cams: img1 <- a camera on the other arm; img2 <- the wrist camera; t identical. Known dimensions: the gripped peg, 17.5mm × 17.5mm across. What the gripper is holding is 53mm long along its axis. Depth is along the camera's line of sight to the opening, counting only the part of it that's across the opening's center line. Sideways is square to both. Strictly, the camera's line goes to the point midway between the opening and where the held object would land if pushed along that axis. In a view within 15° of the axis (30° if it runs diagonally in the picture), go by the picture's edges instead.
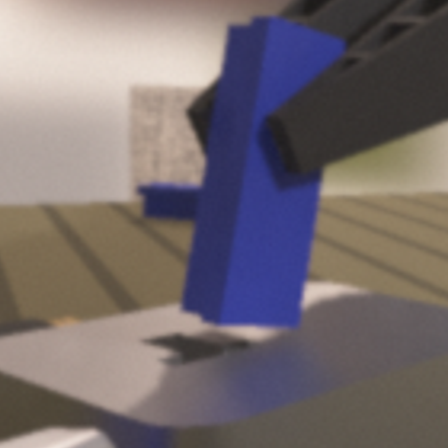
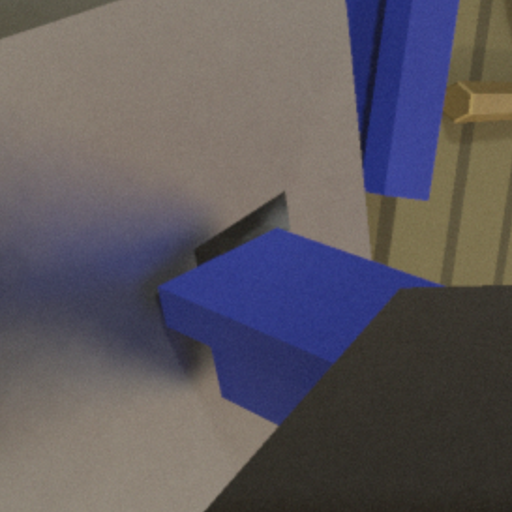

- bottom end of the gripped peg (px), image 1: (228, 319)
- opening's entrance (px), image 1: (189, 345)
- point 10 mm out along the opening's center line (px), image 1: (189, 288)
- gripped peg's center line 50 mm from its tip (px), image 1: (273, 46)
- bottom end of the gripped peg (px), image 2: (233, 321)
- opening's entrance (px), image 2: (253, 283)
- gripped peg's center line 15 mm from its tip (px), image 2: (324, 361)
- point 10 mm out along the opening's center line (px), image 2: (320, 299)
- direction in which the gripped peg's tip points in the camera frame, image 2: [-0.80, -0.32, 0.51]
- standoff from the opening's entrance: 3.1 mm
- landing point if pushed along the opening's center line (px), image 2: (212, 316)
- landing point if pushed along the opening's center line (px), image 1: (228, 336)
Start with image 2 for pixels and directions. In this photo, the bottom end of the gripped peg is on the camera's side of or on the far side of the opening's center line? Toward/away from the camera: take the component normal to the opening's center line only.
camera's side
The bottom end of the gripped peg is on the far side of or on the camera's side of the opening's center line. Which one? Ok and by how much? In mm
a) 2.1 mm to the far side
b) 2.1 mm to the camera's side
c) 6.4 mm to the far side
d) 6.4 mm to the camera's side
d
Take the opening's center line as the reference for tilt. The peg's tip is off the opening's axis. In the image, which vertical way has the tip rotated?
Up
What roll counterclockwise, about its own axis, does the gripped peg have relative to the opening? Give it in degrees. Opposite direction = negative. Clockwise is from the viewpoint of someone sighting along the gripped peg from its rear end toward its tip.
0
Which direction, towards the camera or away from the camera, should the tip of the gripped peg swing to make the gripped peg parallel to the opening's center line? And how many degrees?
towards, 9°
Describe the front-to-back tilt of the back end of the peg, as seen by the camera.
Leaning toward the camera
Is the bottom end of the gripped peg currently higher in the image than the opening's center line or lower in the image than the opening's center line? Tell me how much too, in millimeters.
lower, 5.1 mm
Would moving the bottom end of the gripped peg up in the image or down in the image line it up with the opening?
up
